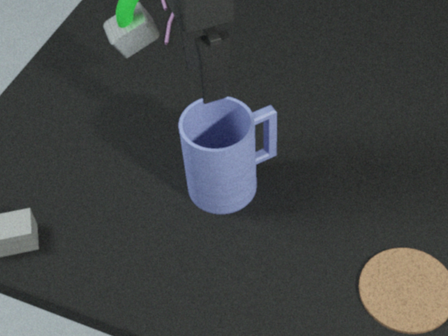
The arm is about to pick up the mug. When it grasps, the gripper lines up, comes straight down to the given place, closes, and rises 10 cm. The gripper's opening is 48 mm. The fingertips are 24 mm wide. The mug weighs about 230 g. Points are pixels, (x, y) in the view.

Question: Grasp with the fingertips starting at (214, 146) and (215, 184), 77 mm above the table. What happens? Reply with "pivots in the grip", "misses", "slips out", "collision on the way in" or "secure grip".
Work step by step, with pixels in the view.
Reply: Way in: clear.
The fingers overlap it by 24 mm from their tips.
Width at the pads: 6 mm
Once gripped, the pads press on it about 5° from head-on.
Weight: about 230 g
Center of mass: (225, 157), 38 mm horizontally from the middle of where it's gripped
The pads can hold that.
Answer: secure grip
